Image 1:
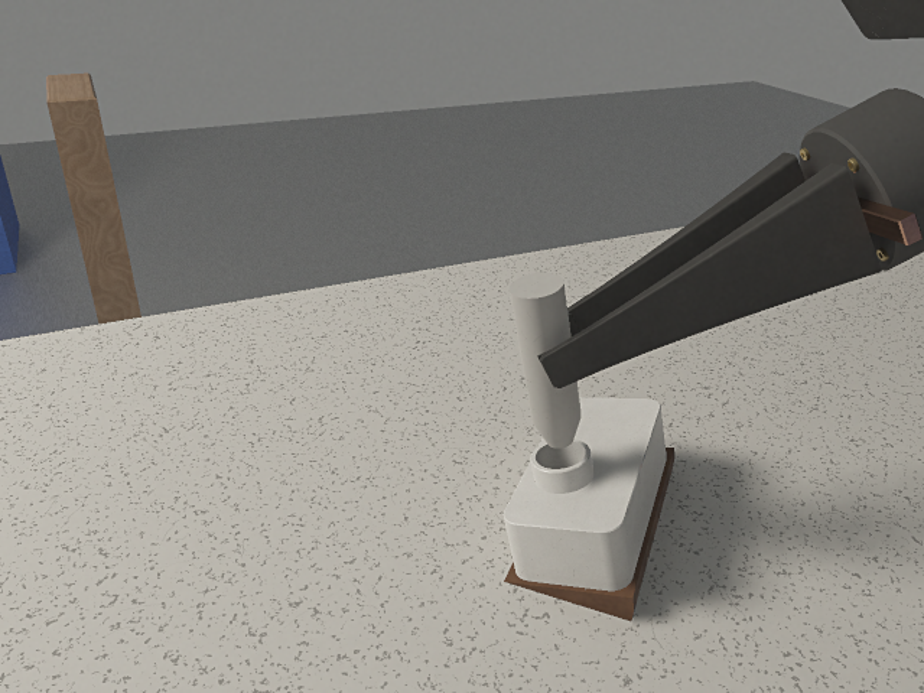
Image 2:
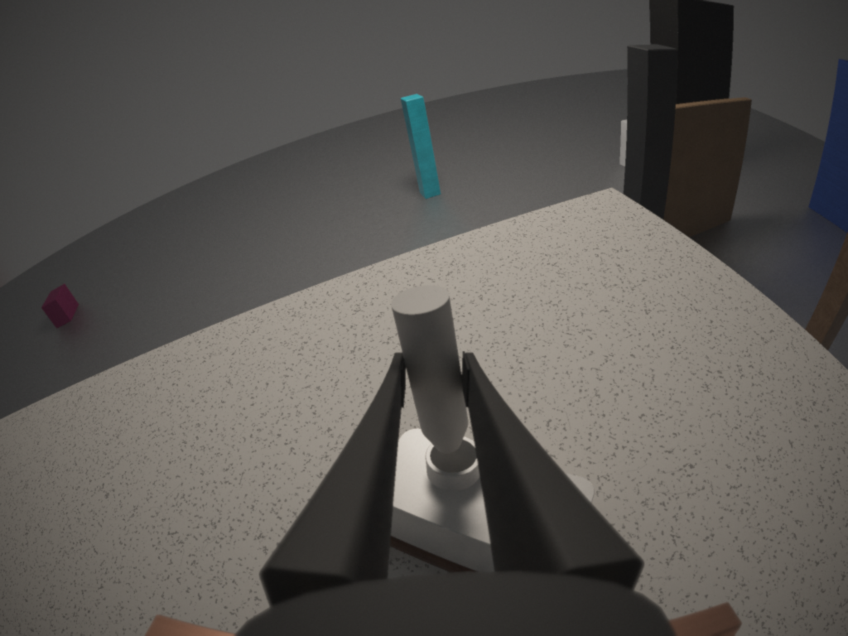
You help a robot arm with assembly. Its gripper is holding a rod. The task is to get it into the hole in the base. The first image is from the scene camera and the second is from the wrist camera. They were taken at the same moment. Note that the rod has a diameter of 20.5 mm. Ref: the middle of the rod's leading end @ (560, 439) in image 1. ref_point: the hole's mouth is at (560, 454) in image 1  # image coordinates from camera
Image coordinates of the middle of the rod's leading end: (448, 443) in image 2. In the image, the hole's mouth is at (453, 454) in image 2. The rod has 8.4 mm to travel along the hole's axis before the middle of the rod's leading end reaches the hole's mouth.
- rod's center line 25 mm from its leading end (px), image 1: (552, 391)
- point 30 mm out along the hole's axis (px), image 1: (549, 393)
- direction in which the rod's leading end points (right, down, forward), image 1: [0.18, 0.85, 0.50]
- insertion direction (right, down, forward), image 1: [0.20, 0.89, 0.41]
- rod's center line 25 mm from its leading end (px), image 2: (440, 402)
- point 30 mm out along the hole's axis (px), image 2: (452, 407)
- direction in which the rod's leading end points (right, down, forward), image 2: [0.17, 0.85, 0.50]
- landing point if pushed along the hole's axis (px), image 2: (448, 456)
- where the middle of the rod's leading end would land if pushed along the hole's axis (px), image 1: (563, 456)
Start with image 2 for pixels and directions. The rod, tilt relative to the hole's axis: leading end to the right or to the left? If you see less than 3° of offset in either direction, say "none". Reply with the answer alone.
right
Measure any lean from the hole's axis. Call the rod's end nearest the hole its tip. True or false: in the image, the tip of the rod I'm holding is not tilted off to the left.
True
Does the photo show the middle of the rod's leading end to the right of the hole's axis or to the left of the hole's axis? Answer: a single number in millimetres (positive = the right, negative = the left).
-2.2
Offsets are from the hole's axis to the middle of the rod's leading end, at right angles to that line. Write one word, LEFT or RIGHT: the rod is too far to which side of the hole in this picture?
LEFT
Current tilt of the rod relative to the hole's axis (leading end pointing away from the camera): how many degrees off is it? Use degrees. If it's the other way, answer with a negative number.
0
